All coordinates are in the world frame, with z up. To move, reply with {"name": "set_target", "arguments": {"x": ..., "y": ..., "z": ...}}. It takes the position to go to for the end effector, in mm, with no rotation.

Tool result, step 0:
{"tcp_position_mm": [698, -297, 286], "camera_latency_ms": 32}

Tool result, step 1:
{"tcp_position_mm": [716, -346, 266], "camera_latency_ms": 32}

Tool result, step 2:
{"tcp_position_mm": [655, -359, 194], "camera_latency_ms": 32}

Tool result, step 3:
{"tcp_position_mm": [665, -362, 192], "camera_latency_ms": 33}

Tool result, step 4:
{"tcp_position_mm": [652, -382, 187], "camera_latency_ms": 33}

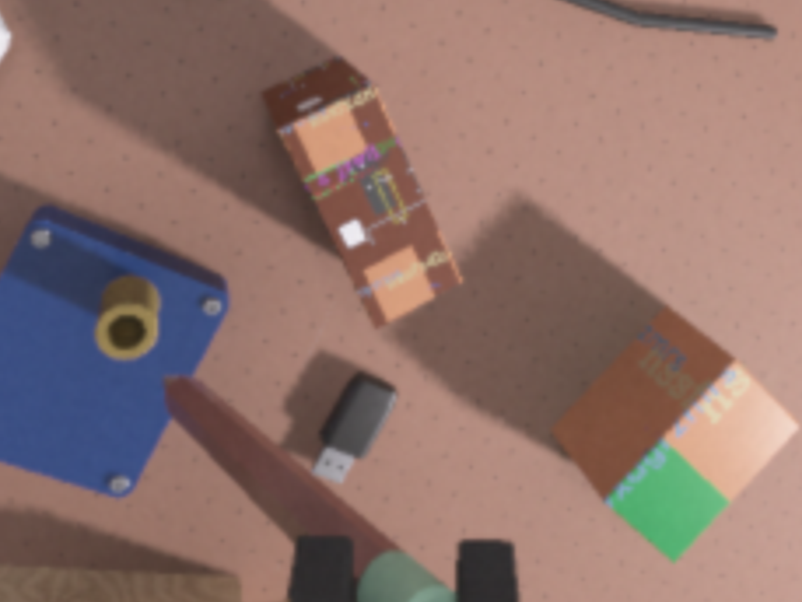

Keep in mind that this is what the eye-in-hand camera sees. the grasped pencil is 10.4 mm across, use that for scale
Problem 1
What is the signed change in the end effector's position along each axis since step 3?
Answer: [-13, -20, -5]

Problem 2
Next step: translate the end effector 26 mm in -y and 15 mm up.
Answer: {"name": "set_target", "arguments": {"x": 652, "y": -408, "z": 202}}
